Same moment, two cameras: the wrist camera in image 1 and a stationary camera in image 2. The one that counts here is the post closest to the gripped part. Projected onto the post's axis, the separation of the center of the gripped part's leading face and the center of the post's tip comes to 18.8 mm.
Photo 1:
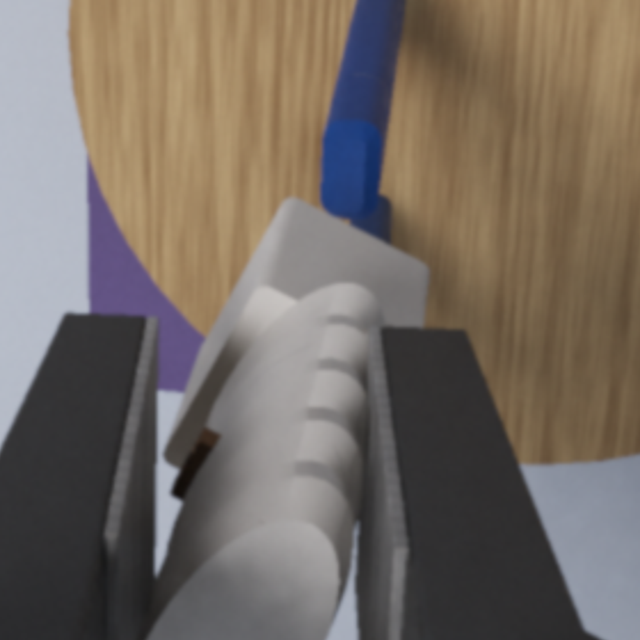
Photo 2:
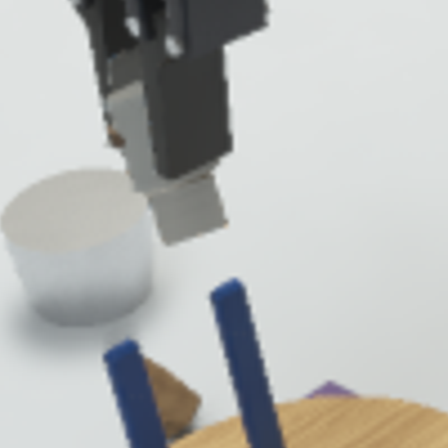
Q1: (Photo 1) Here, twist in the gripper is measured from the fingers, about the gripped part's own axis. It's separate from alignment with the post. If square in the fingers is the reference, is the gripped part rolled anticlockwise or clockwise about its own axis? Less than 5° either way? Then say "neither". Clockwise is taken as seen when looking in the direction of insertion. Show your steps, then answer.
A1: Across its leading end, its midline runs from (241, 275) to (382, 348)
Square in the fingers, that would run from (233, 303) to (391, 320)
So it's rolled about 24° clockwise
Final answer: Clockwise

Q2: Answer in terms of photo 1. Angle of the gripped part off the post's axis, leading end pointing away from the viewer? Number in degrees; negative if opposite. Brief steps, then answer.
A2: If it were straight, the gripped part would be seen about 28° from end-on
It's seen about 30° from end-on
Its tail end leans 30 - 28 = 2° away from the viewer, so its leading end points toward the viewer
Final answer: -2

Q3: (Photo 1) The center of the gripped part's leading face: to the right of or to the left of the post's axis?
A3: Left

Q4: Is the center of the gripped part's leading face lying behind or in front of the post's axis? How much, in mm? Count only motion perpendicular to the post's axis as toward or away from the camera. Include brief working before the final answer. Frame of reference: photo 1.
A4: Photo 1: leading end at (311, 312), post at (349, 175)
Photo 2: leading end at (192, 227), post at (225, 285)
Let g be the gap along the axis, d the offset away from photo 1's camera, and s the offset to the right in photo 1
s ≈ -0.9 mm
In photo 1 it looks 11.1 mm out along the axis: 0.39 g + 0.92 d + 0.01 s = 11.1
In photo 2 it looks 16.0 mm out along the axis: 0.87 g - 0.18 d - 0.46 s = 16.0
Solving: g = 18.8 mm, d = 4.1 mm
Final answer: 4.1 mm behind

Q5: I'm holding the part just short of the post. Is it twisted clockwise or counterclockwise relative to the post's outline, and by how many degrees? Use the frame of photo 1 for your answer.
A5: Clockwise, 25 degrees.

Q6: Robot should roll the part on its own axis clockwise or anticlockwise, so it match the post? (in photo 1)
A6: anticlockwise

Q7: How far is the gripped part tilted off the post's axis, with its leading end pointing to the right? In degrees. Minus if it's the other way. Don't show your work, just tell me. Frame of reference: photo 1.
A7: 1
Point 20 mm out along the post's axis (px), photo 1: (330, 274)
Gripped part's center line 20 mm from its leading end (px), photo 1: (276, 455)
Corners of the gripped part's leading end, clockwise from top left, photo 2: (156, 227), (219, 205), (229, 226), (164, 248)
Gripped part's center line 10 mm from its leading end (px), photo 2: (182, 192)
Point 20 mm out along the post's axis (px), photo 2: (207, 217)
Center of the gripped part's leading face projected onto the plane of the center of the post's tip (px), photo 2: (209, 290)
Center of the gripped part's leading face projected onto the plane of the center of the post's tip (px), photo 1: (331, 215)

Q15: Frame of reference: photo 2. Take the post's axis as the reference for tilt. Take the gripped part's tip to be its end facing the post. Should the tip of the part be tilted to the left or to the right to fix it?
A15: The tip should be tilted to the left.
